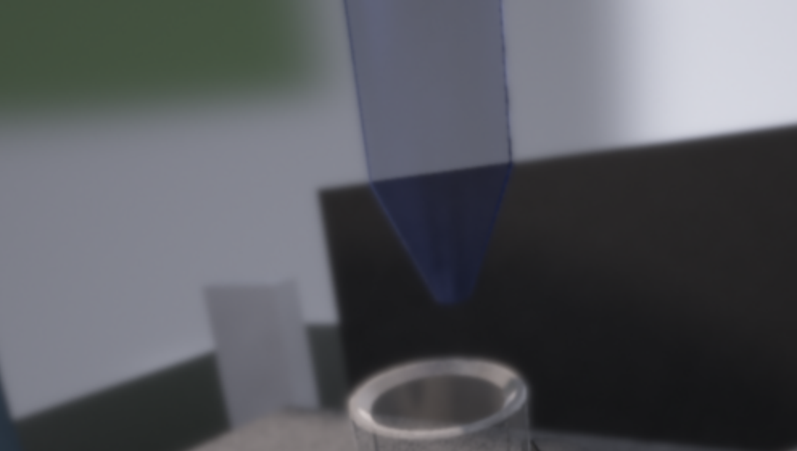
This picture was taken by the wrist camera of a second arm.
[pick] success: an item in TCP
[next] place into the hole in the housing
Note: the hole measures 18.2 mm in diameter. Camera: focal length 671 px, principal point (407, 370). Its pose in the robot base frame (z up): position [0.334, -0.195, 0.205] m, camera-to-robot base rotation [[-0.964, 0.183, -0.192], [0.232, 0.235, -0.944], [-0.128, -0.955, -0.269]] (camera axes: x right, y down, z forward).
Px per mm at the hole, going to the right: 7.6
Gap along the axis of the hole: 11.9 mm
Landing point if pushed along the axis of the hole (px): (461, 382)
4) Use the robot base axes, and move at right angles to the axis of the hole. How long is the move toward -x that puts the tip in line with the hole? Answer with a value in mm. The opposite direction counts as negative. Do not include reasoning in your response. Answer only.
-4.0
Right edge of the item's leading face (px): (469, 296)
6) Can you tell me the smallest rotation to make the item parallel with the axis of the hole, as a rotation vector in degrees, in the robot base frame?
[0, 0, 0]
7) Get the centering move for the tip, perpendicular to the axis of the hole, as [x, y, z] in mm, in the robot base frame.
[4.0, 1.3, -0.3]
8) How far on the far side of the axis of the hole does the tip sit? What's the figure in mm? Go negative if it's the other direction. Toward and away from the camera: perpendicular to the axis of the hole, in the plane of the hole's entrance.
2.3
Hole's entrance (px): (436, 392)
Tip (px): (452, 298)
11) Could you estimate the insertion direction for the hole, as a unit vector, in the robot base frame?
[-0.02, -0.12, -0.99]
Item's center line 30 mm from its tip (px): (426, 40)
